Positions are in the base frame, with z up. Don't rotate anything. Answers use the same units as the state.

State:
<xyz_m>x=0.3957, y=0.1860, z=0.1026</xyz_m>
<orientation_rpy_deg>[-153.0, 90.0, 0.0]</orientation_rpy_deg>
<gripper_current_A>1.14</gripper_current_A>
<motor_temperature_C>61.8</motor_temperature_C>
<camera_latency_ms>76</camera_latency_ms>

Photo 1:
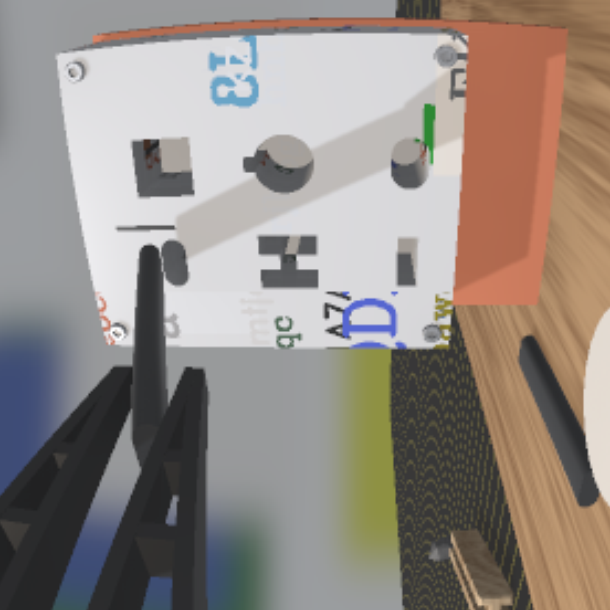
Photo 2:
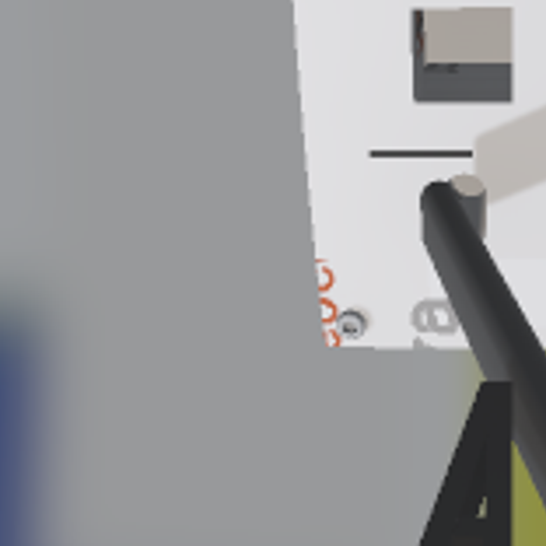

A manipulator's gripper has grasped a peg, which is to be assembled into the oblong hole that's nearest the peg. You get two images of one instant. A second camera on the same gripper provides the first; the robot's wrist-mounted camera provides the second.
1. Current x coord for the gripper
0.3957 m
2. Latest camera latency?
76 ms
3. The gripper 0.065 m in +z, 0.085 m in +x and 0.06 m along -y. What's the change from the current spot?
x=0.0850, y=-0.0600, z=0.0650
